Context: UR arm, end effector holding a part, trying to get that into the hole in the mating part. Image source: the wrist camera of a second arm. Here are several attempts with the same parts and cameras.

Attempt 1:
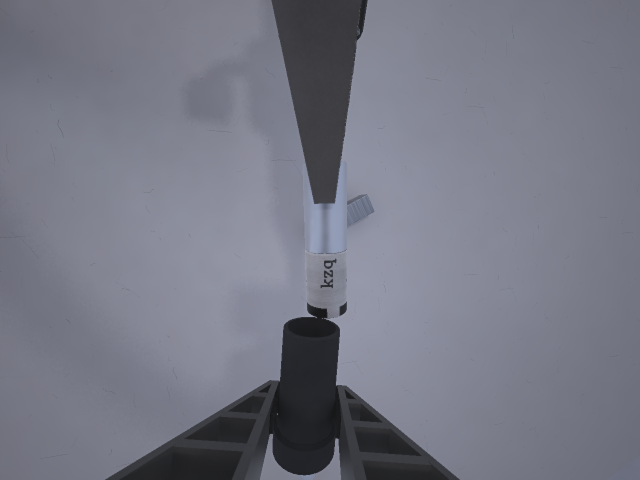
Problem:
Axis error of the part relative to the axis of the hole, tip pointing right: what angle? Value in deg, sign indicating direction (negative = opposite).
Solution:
+5
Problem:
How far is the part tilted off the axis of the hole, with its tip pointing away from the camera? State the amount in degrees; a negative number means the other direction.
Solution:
+8
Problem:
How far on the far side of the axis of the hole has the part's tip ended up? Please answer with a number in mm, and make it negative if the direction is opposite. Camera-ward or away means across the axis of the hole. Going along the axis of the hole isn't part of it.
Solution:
+15
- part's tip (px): (326, 309)
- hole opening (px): (311, 326)

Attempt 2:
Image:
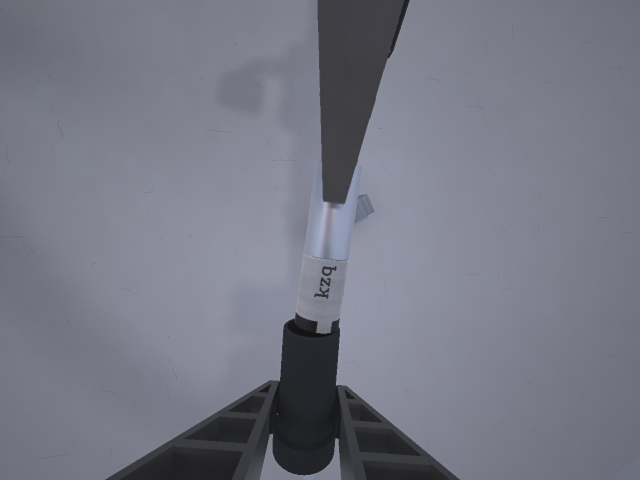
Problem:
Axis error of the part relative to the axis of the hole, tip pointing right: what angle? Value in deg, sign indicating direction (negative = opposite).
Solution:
-4
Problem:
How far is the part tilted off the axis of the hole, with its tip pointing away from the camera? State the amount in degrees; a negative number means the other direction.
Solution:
0
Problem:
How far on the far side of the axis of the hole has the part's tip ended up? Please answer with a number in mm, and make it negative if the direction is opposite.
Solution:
+1
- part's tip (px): (316, 324)
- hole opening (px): (311, 326)

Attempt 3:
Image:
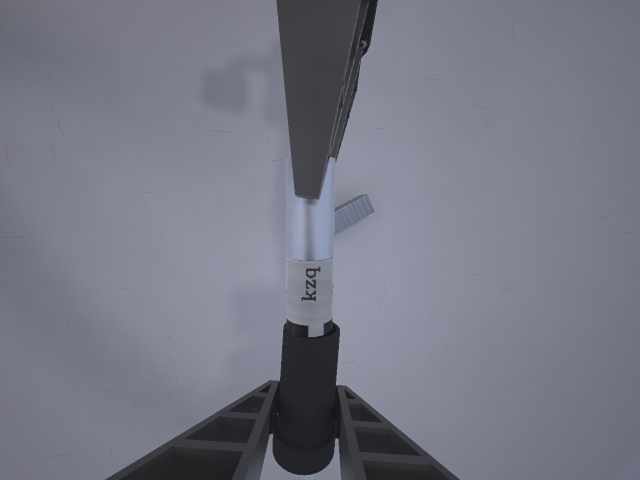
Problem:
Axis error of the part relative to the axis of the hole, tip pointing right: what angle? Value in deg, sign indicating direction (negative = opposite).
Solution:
+3
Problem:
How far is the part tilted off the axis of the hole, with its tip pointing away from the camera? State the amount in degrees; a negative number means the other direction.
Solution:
+3
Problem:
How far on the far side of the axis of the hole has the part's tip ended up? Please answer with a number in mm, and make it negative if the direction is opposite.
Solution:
-2
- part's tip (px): (309, 326)
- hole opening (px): (311, 326)

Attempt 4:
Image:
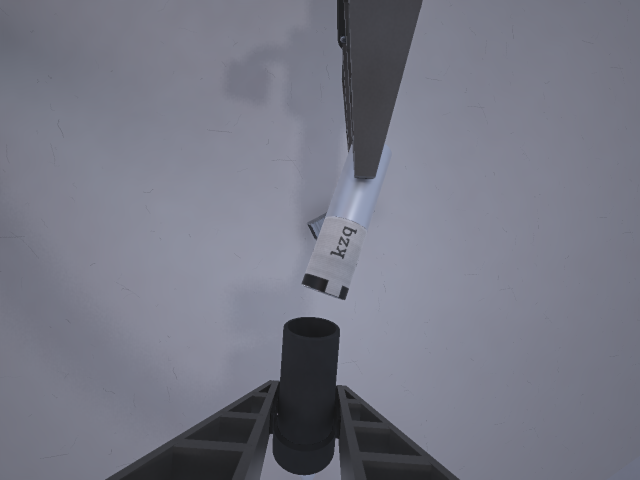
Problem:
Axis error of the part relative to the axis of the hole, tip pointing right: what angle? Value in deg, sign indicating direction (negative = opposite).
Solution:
-15
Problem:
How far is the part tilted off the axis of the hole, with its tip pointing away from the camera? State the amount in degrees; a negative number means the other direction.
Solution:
-16
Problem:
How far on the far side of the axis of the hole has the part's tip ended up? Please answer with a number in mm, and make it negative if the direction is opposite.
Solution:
-3
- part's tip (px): (322, 293)
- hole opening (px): (311, 326)

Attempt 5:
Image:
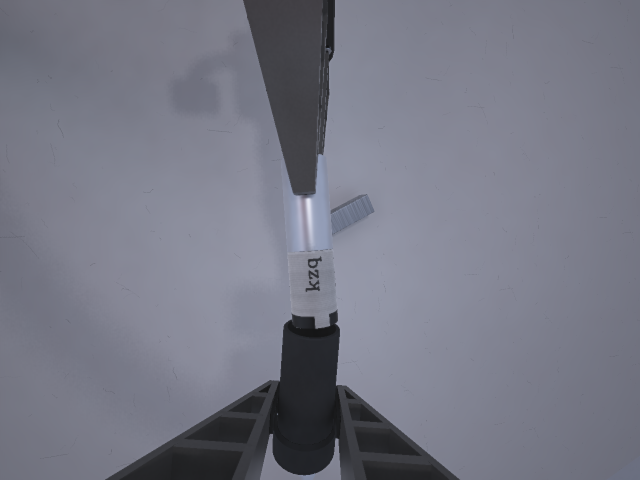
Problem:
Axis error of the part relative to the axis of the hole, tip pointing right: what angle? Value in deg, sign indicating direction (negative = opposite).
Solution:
+8
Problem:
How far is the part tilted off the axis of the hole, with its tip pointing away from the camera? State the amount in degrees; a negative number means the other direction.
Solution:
-4
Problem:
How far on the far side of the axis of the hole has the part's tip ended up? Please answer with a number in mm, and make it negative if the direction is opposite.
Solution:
-2
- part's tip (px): (315, 321)
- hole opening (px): (311, 326)

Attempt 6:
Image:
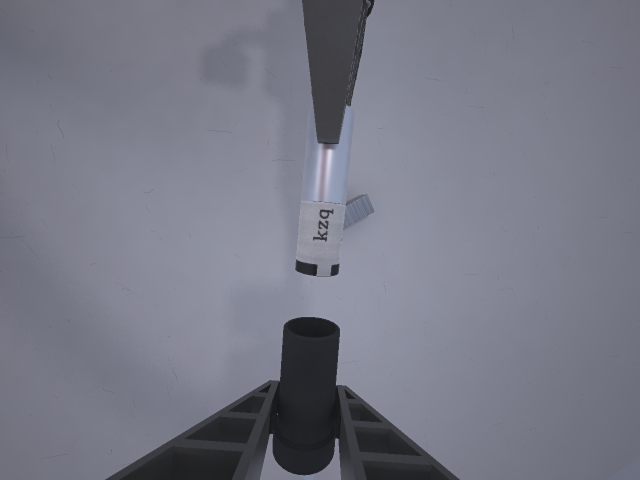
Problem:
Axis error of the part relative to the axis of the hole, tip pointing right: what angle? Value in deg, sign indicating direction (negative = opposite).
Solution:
-1
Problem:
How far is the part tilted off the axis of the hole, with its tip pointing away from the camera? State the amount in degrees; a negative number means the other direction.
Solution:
+1
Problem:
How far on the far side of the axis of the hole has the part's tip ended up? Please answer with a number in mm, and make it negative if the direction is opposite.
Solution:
+5
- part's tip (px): (316, 271)
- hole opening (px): (311, 326)
